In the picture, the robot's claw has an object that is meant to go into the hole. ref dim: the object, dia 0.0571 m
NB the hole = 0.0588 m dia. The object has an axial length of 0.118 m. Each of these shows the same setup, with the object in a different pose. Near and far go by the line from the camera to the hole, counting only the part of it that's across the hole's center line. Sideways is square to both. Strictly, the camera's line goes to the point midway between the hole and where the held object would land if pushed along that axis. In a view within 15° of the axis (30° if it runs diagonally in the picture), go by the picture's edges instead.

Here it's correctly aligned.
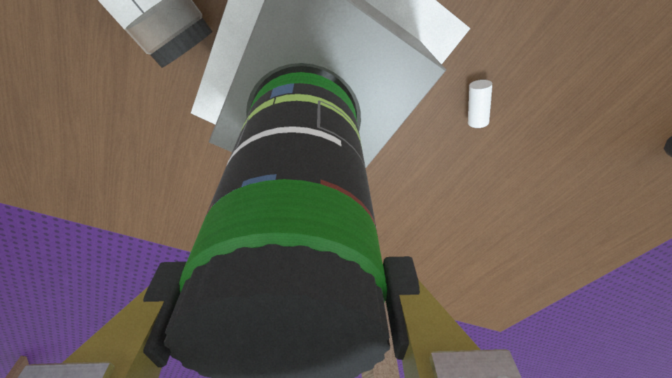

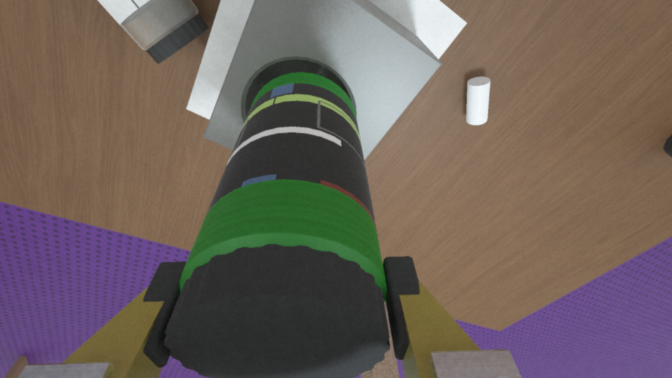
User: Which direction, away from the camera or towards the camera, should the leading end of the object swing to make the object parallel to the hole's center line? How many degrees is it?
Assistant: 0°
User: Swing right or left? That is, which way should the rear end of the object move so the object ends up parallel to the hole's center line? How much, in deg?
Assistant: 0°
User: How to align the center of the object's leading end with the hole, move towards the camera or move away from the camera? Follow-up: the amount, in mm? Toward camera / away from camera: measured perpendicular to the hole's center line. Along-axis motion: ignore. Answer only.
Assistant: Towards, 2 mm
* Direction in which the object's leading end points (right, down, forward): [-0.03, -0.64, 0.77]

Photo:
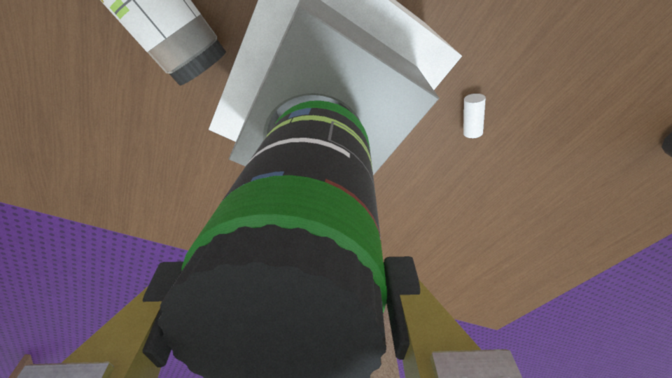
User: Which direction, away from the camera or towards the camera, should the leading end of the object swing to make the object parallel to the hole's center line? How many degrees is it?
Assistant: Towards, 9°
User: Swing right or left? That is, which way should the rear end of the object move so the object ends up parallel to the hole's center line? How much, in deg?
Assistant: Right, 5°
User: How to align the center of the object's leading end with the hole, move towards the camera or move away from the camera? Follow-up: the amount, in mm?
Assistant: Away, 5 mm
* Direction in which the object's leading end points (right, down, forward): [0.05, -0.51, 0.86]

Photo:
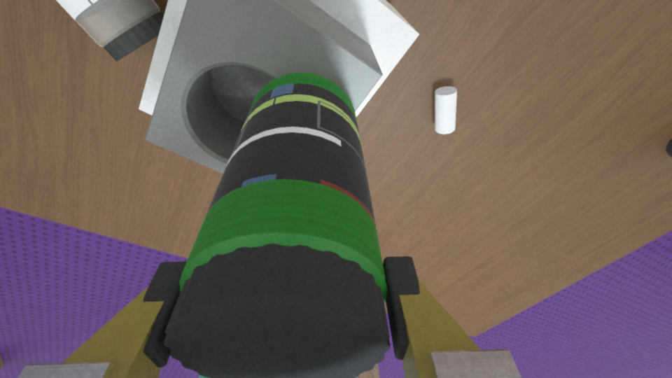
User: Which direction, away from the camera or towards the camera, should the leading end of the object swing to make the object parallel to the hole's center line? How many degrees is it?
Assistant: 0°
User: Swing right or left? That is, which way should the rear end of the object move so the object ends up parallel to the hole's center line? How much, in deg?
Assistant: 0°
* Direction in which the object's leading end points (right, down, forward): [-0.03, -0.64, 0.77]

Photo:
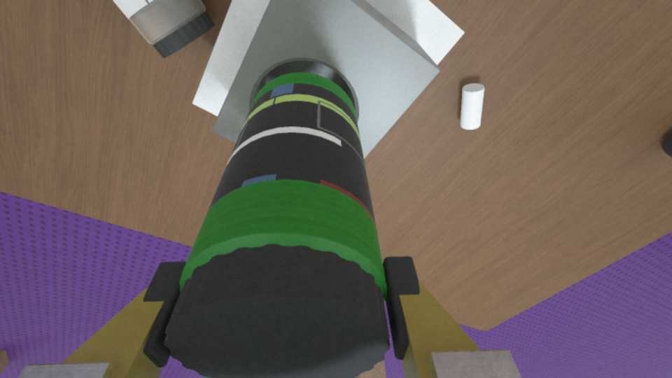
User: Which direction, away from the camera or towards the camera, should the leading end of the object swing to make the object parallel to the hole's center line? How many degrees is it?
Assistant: 0°
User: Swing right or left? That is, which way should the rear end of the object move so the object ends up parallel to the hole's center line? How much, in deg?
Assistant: 0°
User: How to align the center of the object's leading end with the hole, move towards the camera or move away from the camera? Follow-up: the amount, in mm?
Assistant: 0 mm
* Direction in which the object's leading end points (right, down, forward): [-0.03, -0.64, 0.77]

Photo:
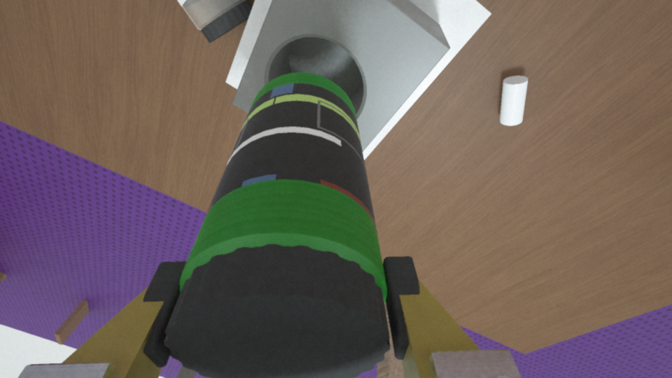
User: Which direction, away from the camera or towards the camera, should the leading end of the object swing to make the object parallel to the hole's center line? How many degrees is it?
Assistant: Towards, 5°
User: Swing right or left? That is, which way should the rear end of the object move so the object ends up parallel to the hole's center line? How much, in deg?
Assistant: Left, 9°
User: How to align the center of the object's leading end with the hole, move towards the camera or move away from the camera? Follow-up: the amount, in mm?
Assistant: Towards, 6 mm
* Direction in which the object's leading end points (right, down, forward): [-0.03, -0.64, 0.77]

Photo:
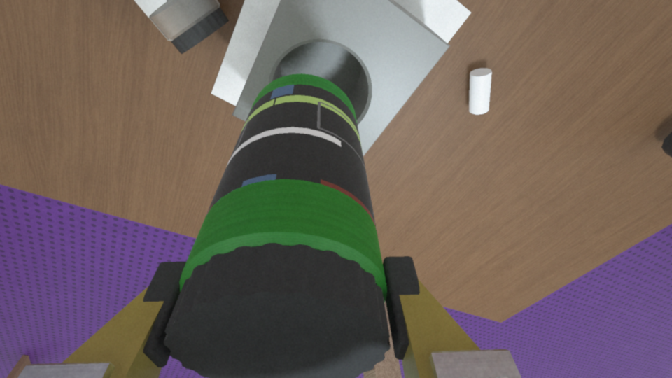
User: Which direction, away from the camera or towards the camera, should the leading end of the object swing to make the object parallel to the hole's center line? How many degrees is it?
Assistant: 0°
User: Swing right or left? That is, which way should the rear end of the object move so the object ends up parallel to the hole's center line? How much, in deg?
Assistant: 0°
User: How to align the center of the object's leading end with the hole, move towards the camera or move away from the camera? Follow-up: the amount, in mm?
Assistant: Towards, 7 mm
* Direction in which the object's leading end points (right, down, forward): [-0.03, -0.64, 0.77]

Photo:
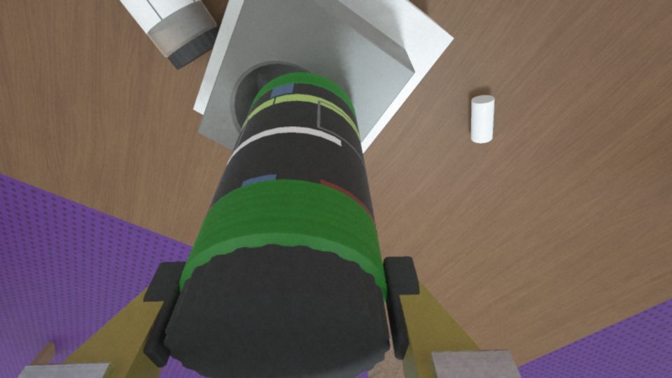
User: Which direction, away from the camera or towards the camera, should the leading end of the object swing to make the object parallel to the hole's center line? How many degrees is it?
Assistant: 0°
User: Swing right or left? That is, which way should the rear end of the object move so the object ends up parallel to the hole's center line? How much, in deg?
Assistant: Left, 7°
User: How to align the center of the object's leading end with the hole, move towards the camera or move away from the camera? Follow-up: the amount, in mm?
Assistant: Away, 9 mm
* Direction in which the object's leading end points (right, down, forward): [-0.03, -0.64, 0.77]
